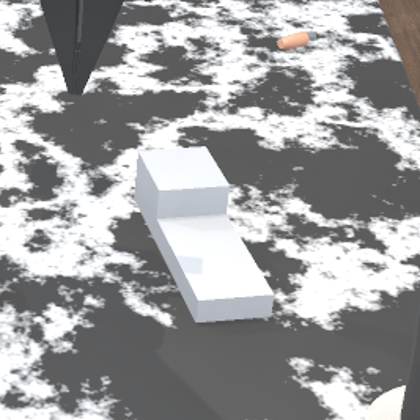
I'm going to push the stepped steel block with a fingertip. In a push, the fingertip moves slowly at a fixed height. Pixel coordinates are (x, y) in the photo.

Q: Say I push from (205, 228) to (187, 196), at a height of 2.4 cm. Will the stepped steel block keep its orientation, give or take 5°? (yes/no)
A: yes

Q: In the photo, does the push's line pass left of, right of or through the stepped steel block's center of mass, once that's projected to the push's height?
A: Through it

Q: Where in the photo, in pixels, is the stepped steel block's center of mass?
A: (193, 223)

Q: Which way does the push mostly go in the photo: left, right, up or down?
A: up
